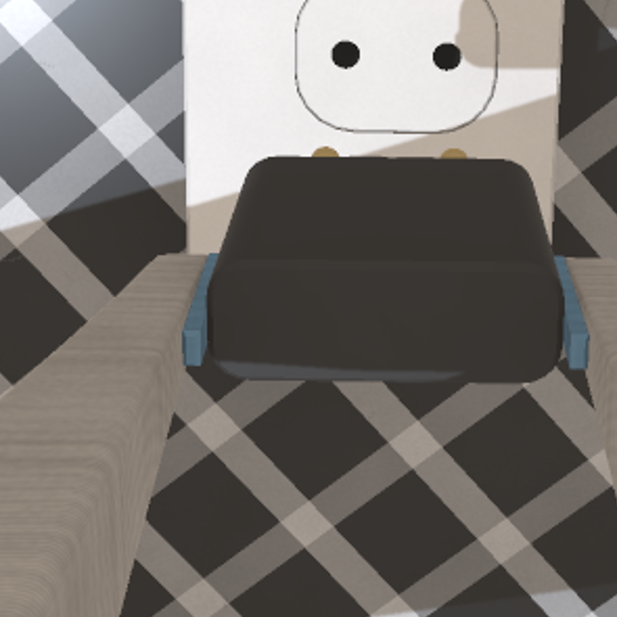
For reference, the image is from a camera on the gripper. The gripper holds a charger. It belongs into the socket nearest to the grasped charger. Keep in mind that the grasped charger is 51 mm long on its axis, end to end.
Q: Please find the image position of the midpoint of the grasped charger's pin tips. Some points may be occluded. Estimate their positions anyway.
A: (389, 160)
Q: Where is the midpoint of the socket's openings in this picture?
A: (396, 55)
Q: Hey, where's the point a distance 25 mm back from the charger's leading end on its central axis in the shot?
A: (387, 228)
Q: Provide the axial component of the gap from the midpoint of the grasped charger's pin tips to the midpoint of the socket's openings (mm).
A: 48.8
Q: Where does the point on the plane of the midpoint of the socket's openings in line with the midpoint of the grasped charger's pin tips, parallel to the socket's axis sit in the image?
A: (391, 68)
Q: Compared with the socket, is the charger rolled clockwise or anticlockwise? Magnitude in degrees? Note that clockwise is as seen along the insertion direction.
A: 0.6° anticlockwise
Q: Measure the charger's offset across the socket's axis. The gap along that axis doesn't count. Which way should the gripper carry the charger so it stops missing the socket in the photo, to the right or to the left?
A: It should carry it to the right.
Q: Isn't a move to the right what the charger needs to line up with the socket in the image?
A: Yes
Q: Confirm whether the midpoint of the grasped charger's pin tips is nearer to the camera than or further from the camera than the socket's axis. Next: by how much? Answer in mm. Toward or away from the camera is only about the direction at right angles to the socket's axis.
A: 2.6 mm further
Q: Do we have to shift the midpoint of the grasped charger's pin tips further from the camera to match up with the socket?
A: no
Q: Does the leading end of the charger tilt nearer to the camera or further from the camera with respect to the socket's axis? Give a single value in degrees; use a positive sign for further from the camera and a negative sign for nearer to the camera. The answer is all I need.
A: 0.0
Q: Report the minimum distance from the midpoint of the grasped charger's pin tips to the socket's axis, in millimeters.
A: 2.8
